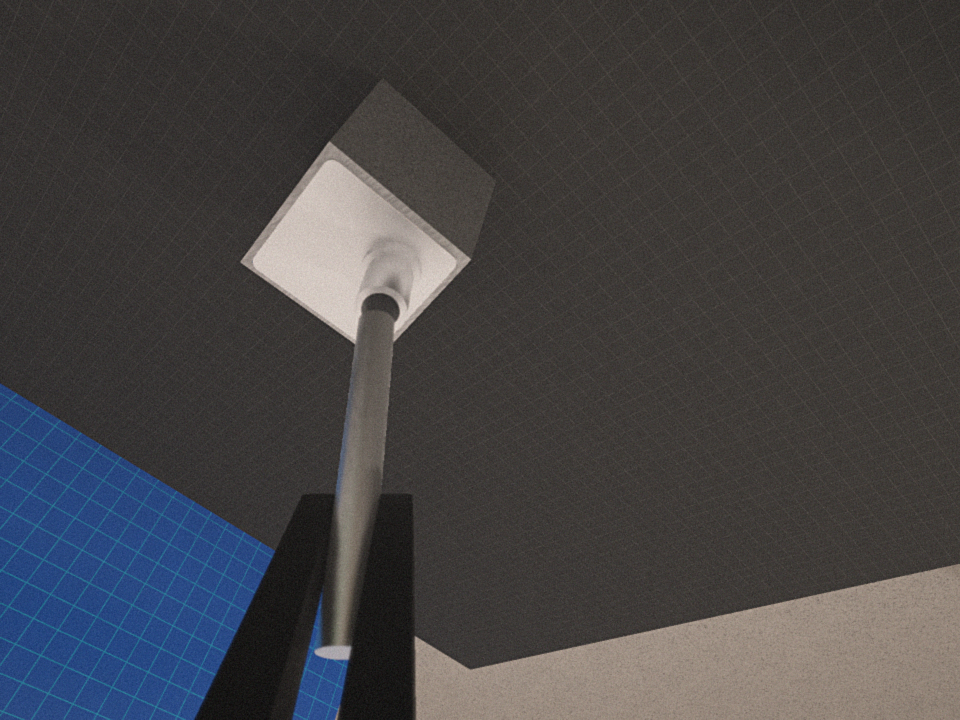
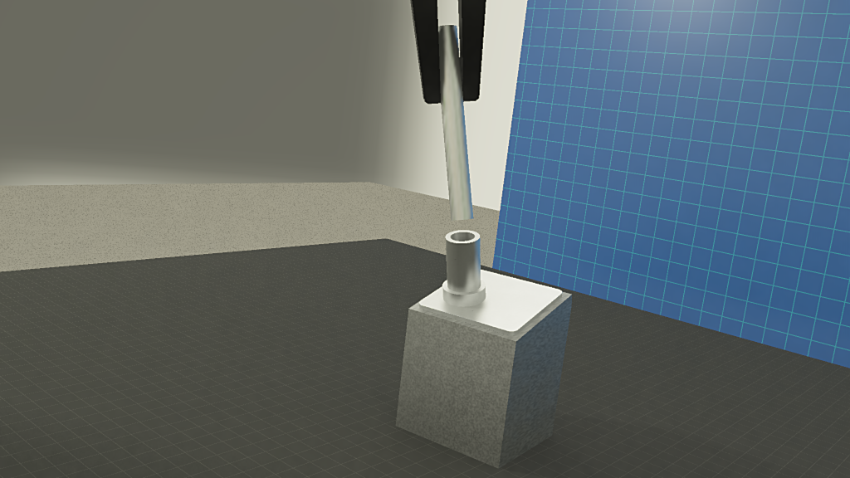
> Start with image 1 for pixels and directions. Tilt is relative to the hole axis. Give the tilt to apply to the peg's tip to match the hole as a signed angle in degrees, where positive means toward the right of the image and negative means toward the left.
+7°
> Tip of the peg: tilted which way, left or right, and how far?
7° to the left
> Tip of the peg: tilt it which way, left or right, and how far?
7° to the right
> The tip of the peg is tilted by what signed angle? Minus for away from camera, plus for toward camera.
+19°
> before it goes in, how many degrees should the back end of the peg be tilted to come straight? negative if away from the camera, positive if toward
+19°
